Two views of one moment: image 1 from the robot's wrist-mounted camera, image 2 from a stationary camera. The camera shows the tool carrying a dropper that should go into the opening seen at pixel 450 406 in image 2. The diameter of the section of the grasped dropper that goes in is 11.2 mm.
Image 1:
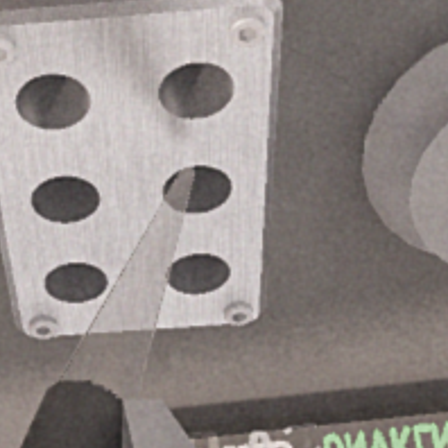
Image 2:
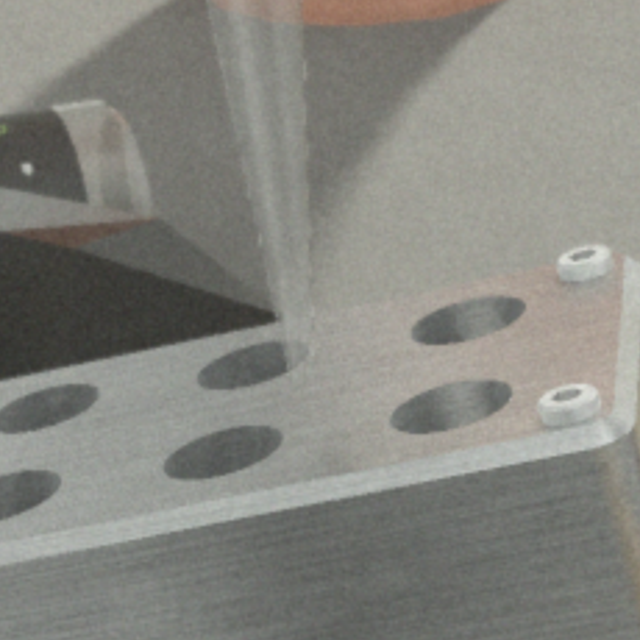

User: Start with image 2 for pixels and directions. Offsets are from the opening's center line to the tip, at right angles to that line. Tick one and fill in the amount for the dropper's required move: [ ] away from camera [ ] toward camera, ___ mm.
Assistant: Toward camera, 4.4 mm
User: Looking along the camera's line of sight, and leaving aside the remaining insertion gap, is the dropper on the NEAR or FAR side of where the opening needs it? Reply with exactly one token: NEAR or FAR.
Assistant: FAR
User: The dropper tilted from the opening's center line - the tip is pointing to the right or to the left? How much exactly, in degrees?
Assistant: Left, 9°
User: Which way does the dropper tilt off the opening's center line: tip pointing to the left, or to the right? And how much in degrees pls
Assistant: Left, 9°
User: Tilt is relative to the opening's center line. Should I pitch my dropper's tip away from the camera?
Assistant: Yes.
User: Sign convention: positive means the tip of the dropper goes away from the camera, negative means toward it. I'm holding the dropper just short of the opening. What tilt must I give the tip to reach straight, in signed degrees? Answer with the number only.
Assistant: 19
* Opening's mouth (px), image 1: (196, 91)
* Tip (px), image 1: (187, 172)
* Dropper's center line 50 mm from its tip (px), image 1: (87, 416)
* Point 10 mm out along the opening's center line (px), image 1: (203, 136)
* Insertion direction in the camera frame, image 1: [-0.02, -0.71, 0.70]
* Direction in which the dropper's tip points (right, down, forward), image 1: [0.33, -0.63, 0.70]
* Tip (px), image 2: (303, 385)
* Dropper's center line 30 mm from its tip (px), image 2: (263, 68)
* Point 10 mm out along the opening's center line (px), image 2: (423, 307)
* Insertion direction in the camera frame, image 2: [0.28, 0.93, 0.22]
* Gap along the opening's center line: 4.2 mm
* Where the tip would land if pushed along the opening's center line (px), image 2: (314, 426)
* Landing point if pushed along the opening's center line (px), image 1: (185, 153)
